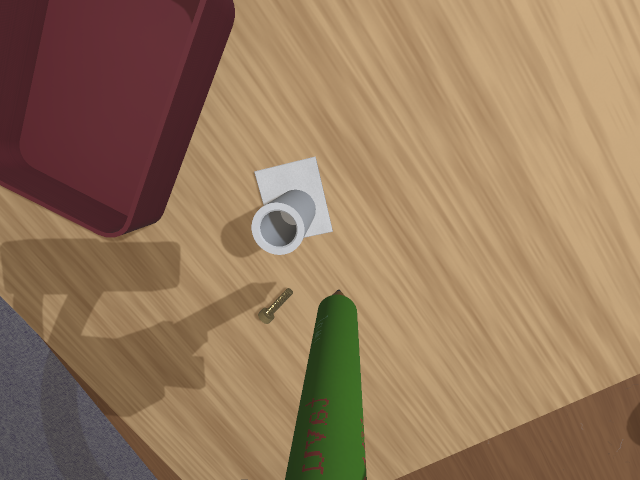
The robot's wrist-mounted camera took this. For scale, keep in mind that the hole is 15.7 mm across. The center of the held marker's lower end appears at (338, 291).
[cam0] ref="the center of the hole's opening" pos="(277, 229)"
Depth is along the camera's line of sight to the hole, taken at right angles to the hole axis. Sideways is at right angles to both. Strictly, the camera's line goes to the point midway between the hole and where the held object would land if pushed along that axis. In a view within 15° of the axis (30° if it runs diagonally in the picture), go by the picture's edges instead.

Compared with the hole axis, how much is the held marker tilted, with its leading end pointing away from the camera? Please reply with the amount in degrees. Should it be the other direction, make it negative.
0
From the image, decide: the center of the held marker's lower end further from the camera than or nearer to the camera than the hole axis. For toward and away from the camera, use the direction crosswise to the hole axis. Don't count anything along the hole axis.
Further
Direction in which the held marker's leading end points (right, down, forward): [0.09, -0.27, 0.96]
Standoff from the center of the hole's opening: 10 mm
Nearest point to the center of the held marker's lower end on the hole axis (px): (272, 235)
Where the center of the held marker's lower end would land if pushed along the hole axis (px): (339, 281)
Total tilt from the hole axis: 0 degrees
